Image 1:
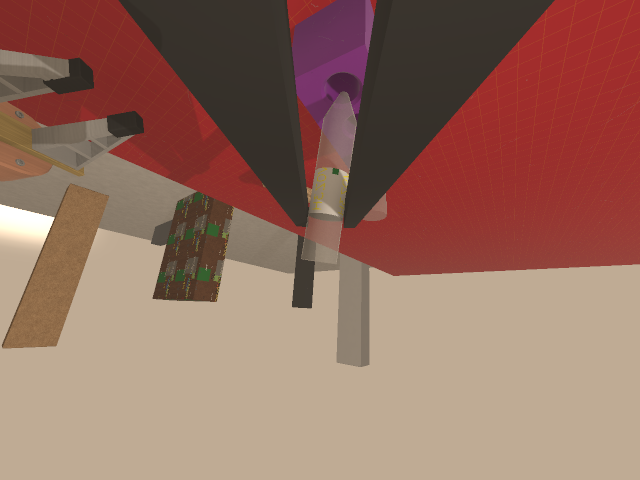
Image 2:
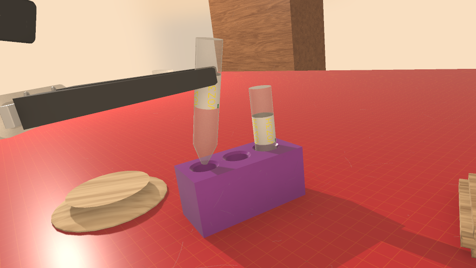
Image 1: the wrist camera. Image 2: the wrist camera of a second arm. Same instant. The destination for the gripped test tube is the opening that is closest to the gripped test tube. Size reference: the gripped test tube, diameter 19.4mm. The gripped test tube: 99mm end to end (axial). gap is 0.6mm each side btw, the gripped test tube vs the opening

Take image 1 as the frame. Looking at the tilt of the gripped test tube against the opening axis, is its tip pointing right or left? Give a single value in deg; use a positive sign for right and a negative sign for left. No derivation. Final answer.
+6
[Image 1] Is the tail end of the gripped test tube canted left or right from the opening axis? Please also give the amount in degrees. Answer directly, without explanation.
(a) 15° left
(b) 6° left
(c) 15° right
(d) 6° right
b
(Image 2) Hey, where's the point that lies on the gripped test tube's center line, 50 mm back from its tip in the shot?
(206, 104)
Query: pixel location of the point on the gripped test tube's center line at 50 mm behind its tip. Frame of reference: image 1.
(331, 176)
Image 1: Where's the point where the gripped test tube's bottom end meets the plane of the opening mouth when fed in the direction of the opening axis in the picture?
(344, 92)
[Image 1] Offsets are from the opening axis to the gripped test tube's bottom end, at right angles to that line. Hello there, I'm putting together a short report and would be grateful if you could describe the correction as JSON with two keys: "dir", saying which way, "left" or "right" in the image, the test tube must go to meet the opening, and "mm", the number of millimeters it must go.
{"dir": "left", "mm": 1.4}
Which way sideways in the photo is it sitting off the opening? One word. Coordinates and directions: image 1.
right
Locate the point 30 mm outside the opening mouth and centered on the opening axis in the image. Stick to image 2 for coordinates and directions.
(198, 130)
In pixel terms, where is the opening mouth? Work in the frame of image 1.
(341, 91)
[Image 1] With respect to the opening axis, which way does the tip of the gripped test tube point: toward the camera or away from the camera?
Toward
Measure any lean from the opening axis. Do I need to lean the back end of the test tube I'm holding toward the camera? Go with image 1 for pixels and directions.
Yes.
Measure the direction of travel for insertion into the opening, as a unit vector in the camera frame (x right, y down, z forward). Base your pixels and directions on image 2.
[0.12, 0.95, 0.28]
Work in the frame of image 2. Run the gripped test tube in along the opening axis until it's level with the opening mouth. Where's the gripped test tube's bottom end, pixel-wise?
(204, 165)
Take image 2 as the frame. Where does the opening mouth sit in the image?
(204, 165)
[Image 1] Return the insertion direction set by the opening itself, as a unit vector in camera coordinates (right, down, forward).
[0.06, -0.95, 0.30]
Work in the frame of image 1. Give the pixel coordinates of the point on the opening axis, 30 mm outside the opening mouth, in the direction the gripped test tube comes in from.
(340, 133)
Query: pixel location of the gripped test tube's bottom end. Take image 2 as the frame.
(204, 163)
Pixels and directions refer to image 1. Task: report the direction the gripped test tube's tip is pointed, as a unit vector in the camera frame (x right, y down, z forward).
[0.15, -0.98, 0.11]
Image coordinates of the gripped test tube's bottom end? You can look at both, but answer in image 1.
(344, 94)
